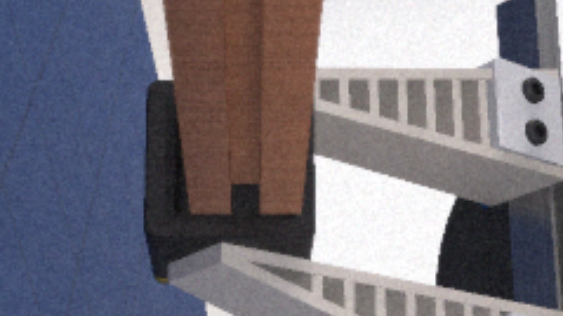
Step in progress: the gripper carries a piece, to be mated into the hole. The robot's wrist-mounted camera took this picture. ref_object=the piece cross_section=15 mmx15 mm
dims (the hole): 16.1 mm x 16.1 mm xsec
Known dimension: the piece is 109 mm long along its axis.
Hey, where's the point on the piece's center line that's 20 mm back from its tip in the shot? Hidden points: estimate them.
(245, 104)

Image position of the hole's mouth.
(230, 157)

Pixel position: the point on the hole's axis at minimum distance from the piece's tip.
(229, 127)

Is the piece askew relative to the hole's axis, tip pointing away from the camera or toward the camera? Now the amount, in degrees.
0°

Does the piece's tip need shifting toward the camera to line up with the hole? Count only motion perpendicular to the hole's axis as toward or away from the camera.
No

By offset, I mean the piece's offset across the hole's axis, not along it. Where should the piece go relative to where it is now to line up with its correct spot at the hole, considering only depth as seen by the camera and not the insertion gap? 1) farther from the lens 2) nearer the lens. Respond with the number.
1

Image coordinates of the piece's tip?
(245, 161)

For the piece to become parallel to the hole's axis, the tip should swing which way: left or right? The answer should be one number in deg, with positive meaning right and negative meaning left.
0

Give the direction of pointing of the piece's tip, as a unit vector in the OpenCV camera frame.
[0.00, 0.32, 0.95]

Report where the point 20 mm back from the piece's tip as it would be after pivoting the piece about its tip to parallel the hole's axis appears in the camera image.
(246, 104)

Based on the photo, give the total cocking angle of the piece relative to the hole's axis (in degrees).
0
